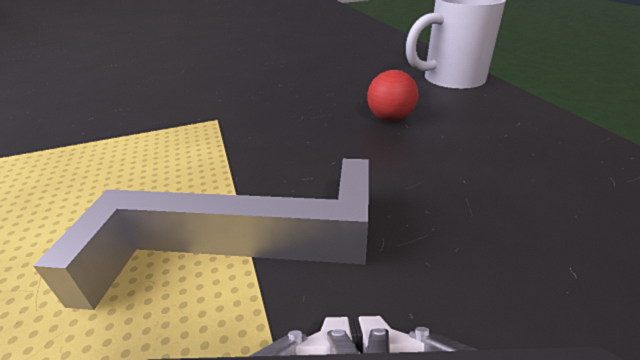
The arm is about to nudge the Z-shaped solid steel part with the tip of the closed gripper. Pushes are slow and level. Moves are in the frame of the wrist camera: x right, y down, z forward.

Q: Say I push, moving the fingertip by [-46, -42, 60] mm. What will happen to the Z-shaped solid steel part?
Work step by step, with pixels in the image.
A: The push goes from [353, 337] to [265, 220].
In the image, it goes mostly up.
The center of mass is at [232, 225]. Projected to the push's height, it's at [234, 234].
The push's line passes right of the center of mass.
Pushing up, right of the center of mass, turns it counterclockwise.
Answer: It slides, and turns counterclockwise by about 15° (seen from above).

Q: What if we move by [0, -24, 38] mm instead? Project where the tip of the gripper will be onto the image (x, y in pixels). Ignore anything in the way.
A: [347, 259]

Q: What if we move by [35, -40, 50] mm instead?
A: [408, 226]

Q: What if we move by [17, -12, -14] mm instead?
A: [403, 323]

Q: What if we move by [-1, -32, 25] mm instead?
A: [346, 249]
